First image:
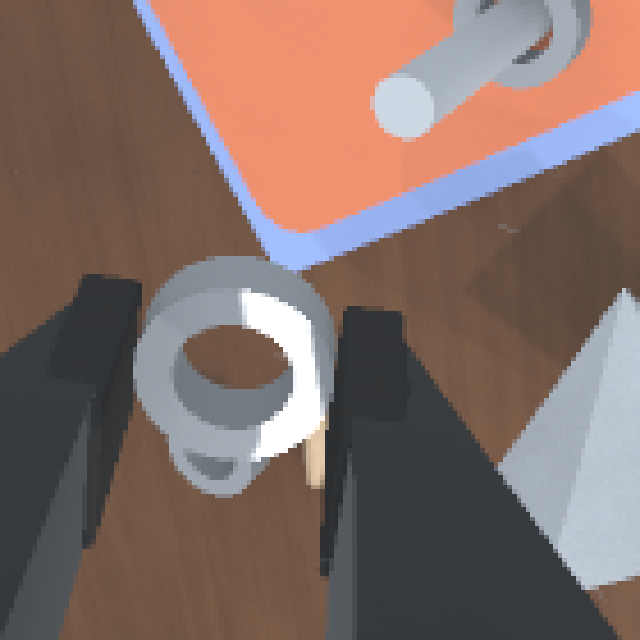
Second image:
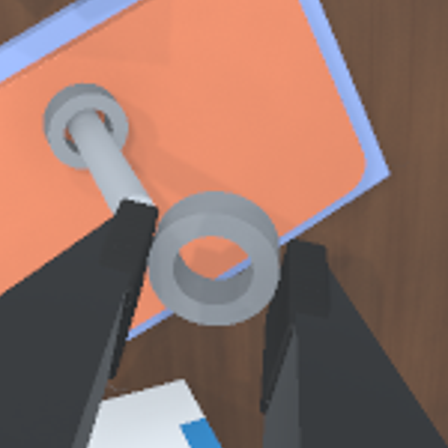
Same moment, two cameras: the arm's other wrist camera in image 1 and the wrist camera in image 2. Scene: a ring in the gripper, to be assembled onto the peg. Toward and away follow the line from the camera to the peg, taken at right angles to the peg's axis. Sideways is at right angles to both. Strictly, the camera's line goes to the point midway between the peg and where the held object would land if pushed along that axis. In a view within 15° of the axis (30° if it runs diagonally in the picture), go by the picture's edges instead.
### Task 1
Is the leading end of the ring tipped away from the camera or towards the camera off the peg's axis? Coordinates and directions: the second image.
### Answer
away

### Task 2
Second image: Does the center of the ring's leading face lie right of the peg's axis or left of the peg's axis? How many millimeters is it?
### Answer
9.2 mm right

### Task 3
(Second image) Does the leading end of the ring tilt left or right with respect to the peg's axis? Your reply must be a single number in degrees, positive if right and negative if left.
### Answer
+21

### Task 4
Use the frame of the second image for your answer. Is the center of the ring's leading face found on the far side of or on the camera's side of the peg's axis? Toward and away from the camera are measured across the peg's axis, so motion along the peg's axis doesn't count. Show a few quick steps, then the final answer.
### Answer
The second image: leading end at (217, 246), peg at (135, 213)
The first image: leading end at (239, 339), peg at (403, 107)
Let g be the gap along the axis, d the offset away from the second image's camera, and s the offset to the right in the second image
s ≈ 9.2 mm
In the second image it looks 11.4 mm out along the axis: 0.54 g + 0.84 d - 0.04 s = 11.4
In the first image it looks 9.9 mm across the axis (down is positive): -0.99 d - 0.15 s = 9.9
Solving: g = 39.5 mm, d = -11.4 mm
=> camera's side
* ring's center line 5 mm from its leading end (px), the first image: (235, 363)
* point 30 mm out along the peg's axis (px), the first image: (292, 188)
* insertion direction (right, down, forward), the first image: [0.49, -0.25, 0.83]
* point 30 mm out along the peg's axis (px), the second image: (182, 291)
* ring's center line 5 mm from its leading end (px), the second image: (214, 261)
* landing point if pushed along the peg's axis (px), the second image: (148, 149)
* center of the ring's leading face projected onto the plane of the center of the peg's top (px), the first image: (390, 210)

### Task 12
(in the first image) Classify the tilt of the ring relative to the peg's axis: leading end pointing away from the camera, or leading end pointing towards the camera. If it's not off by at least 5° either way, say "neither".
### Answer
away

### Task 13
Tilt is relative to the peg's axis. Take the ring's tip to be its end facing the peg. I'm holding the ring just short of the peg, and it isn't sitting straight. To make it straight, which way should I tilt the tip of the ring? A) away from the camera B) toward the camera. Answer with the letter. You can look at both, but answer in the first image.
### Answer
B

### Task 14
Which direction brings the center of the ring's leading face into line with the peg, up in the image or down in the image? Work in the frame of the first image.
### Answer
up
